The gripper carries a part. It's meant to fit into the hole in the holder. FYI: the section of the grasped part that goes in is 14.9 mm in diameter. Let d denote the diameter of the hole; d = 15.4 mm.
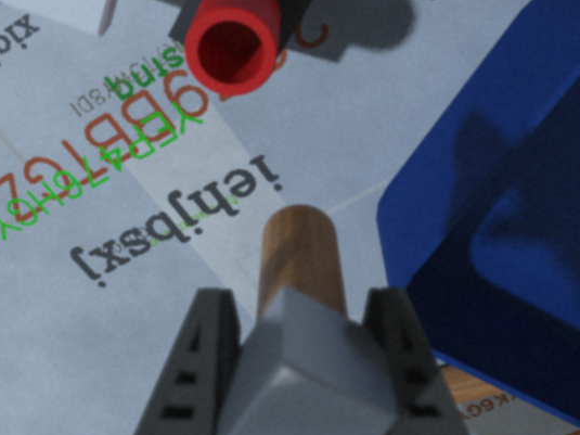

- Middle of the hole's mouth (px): [230, 53]
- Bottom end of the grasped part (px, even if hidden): [299, 234]
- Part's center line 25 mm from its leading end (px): [301, 299]
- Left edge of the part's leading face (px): [270, 232]
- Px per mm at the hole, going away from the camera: 4.2
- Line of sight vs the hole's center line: 20 degrees
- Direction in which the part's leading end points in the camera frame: [-0.02, -0.35, 0.94]

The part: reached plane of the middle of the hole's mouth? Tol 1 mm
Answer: No
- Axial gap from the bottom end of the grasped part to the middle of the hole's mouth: 36.7 mm
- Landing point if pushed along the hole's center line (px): [299, 152]

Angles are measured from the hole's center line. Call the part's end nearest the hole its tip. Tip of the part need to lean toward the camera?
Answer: Yes

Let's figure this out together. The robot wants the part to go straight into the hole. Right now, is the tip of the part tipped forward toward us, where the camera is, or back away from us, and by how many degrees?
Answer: Back away from us, 7 degrees.

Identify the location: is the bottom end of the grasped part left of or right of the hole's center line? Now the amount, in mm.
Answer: Right, 18.4 mm

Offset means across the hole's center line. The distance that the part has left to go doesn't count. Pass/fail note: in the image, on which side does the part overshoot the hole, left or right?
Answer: Right

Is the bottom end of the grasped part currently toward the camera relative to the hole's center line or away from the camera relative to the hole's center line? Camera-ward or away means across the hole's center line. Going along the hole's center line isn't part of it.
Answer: Away

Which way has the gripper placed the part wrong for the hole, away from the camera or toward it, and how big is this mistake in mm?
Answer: Away from the camera, 23.6 mm.
